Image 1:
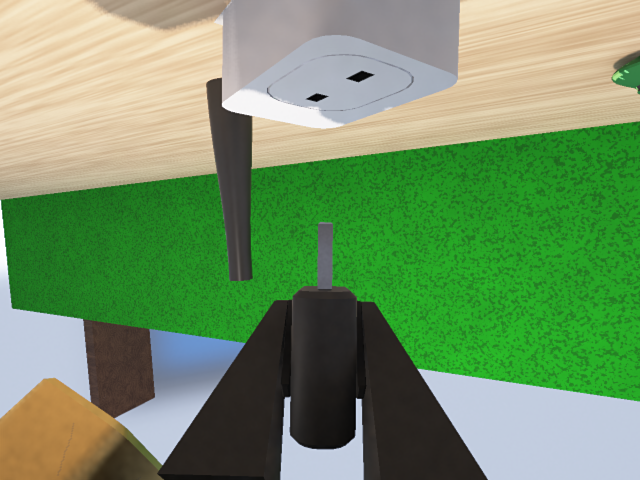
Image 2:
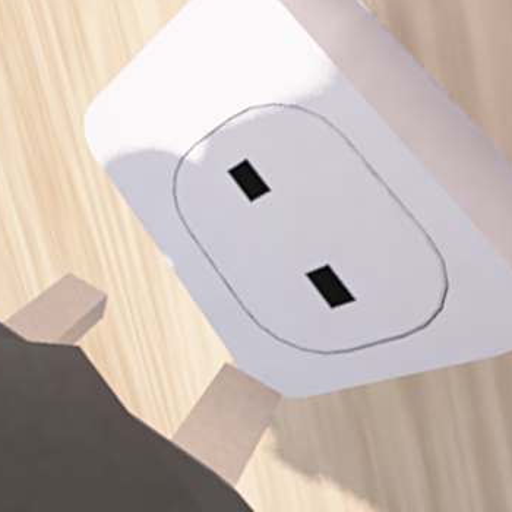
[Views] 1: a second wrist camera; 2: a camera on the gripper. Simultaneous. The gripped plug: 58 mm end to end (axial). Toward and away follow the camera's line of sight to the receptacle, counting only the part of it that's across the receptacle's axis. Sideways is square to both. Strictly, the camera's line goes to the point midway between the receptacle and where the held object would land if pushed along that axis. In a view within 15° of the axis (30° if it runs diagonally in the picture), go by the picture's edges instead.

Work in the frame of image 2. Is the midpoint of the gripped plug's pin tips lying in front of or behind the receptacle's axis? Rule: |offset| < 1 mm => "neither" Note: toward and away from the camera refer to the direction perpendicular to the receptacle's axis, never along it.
in front

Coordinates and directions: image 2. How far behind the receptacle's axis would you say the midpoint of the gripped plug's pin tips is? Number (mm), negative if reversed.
-3

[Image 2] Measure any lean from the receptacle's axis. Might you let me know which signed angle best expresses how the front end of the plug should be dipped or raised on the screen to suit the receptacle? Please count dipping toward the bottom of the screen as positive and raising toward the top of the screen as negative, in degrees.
+5.2°

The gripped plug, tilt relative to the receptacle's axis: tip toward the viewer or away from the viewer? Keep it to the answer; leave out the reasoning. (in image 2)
away

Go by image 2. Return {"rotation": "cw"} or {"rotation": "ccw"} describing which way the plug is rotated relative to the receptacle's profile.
{"rotation": "ccw"}

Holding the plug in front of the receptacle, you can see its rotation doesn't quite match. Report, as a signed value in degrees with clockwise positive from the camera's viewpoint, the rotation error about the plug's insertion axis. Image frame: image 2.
-35.1 degrees

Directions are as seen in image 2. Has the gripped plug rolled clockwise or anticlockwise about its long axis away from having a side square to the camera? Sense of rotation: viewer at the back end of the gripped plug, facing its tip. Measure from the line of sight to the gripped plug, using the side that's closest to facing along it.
anticlockwise

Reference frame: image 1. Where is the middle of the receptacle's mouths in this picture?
(336, 88)

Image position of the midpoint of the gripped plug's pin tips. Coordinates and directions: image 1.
(325, 227)

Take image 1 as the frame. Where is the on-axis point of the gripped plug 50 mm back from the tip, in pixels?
(323, 393)

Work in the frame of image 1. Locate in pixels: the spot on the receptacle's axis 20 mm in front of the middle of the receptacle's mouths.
(335, 153)

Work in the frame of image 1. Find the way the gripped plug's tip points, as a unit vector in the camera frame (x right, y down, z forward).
[0.02, -1.00, 0.07]

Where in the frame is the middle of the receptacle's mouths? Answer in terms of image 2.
(288, 232)

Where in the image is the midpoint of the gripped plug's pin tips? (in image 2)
(161, 335)

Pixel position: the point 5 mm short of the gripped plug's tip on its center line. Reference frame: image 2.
(141, 357)

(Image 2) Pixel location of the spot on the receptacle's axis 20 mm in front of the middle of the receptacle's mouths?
(235, 276)

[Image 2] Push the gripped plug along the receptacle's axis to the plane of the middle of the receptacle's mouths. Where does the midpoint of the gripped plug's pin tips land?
(297, 221)

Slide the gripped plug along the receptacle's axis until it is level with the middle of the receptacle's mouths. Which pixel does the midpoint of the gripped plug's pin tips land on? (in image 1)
(328, 87)

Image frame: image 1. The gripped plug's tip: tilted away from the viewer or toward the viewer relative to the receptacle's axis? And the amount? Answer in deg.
away, 5.5 deg

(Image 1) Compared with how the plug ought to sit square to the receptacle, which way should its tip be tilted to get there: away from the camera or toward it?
Toward it
